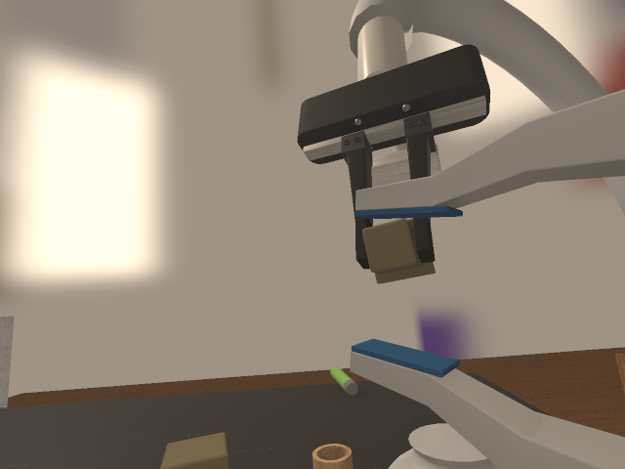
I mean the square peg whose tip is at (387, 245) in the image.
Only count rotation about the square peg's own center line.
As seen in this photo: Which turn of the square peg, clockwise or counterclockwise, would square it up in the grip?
Clockwise
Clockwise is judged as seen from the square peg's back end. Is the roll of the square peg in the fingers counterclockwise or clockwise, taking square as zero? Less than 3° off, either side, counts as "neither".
Clockwise
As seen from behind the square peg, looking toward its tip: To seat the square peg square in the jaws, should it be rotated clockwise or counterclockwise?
Counterclockwise
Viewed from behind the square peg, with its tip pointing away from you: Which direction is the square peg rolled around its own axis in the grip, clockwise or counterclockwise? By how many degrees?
5° clockwise
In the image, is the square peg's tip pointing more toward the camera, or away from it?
Toward
